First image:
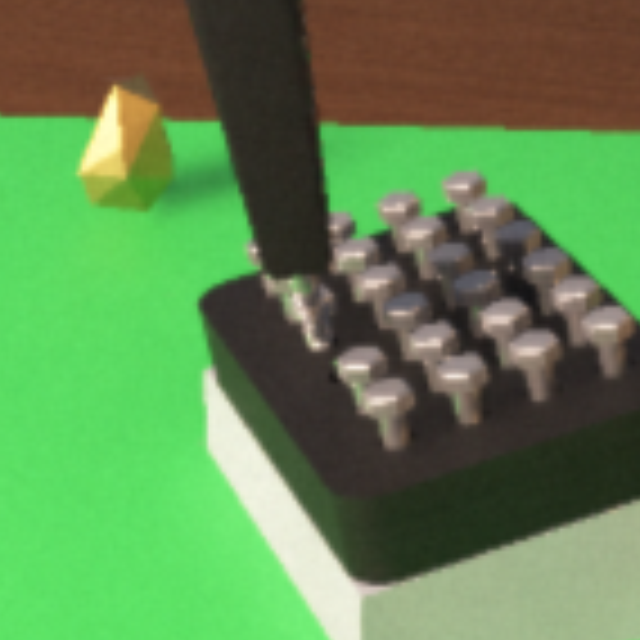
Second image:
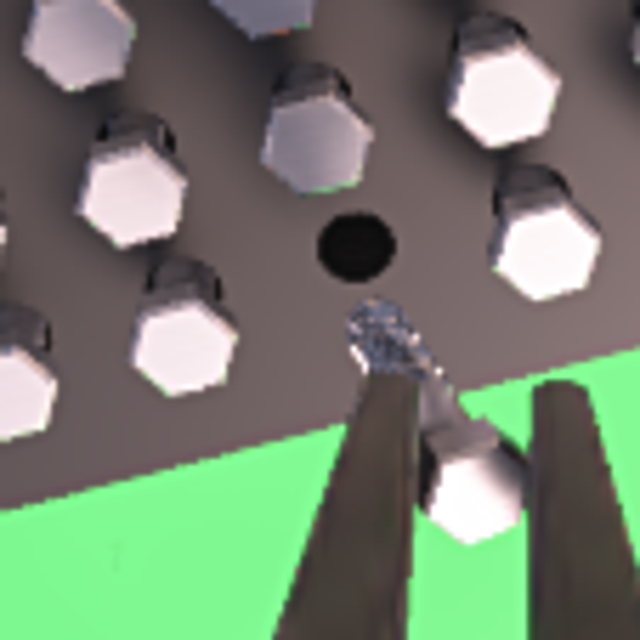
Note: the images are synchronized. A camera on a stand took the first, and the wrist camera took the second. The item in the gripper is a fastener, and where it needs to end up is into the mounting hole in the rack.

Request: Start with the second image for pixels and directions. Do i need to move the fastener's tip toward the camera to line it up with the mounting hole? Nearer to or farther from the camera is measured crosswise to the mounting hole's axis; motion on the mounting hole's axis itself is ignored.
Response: Yes
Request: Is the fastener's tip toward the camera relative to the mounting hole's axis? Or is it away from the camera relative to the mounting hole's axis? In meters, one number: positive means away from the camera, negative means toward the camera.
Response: 0.0023
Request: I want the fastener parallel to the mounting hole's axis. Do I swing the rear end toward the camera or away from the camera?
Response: Toward
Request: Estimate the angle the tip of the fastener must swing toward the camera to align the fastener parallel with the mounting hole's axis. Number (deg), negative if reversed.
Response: -4
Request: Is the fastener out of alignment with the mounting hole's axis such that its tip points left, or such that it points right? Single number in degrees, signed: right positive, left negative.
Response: -14
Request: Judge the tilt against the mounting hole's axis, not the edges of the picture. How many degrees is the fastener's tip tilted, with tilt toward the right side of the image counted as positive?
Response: -14°
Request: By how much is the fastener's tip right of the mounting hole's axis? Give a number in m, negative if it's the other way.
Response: 0.0005
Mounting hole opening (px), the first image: [345, 374]
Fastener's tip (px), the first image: [321, 338]
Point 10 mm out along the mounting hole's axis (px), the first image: [332, 313]
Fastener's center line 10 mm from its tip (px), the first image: [305, 287]
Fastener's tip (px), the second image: [373, 324]
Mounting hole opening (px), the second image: [356, 247]
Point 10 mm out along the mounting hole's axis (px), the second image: [365, 315]
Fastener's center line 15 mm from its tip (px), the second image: [451, 445]
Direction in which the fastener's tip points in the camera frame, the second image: [-0.24, -0.36, 0.90]
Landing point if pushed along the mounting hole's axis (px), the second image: [367, 277]
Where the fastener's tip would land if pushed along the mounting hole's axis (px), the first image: [330, 379]
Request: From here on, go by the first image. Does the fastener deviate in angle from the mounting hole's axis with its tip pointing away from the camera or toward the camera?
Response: Away
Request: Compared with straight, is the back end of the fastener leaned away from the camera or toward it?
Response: Toward the camera
